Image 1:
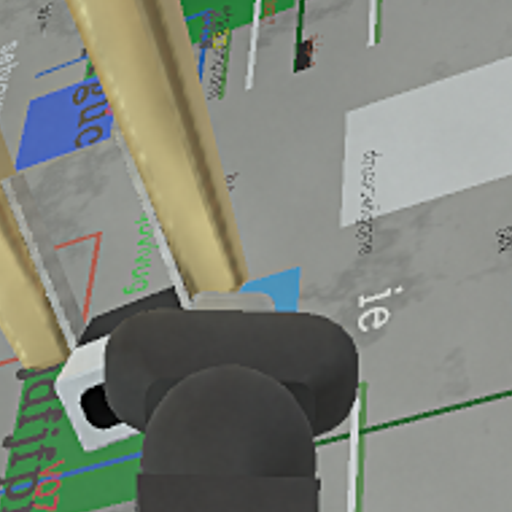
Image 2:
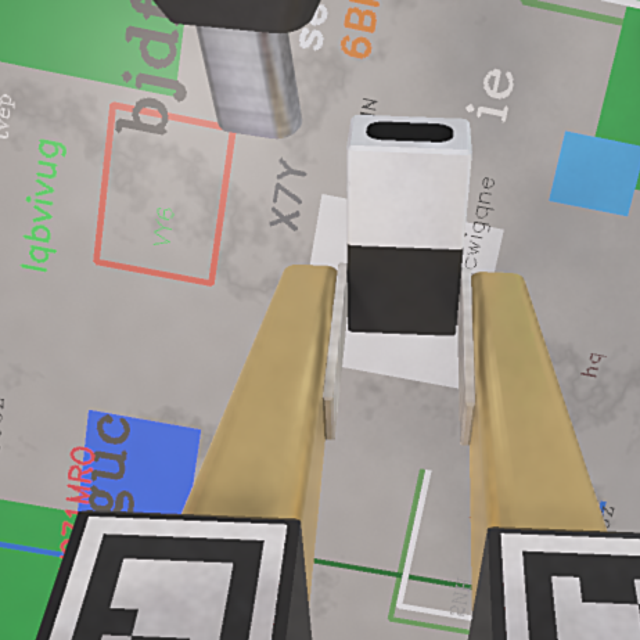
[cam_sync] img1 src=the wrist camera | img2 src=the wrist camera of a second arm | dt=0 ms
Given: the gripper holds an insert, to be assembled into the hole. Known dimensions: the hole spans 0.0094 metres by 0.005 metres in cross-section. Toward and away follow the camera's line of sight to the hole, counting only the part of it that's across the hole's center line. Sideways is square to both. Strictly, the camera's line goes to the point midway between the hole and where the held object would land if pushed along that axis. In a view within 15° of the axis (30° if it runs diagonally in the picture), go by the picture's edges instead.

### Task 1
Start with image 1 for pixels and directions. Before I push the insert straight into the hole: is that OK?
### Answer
Not yet. Swing the insert's back end 3.2° to the left and 5.8° away from the viewer, pivoting on its tip. Twist it 23.9° anticlockwise, as seen from its back end. Move the insert 7.4 mm to the left and 14.2 mm away from the viewer. Then push it straight in.
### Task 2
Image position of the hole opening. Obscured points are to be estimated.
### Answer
(122, 399)
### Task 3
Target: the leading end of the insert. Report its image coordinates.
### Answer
(232, 312)
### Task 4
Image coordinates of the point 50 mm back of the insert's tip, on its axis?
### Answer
(228, 452)
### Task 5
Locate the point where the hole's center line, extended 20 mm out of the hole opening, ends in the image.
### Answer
(92, 466)
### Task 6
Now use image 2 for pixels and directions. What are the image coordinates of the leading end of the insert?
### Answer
(260, 126)
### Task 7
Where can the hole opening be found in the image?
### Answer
(409, 131)
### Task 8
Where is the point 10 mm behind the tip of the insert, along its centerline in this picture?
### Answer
(241, 27)
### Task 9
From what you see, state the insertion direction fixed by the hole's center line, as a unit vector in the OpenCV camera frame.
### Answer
[-0.03, 0.78, 0.63]
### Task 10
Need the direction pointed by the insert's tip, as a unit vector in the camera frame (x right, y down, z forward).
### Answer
[0.08, 0.75, 0.65]
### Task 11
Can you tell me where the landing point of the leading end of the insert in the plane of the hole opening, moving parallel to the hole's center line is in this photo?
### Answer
(262, 146)
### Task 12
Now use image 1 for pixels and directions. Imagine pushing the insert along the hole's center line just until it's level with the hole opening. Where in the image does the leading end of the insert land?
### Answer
(234, 306)
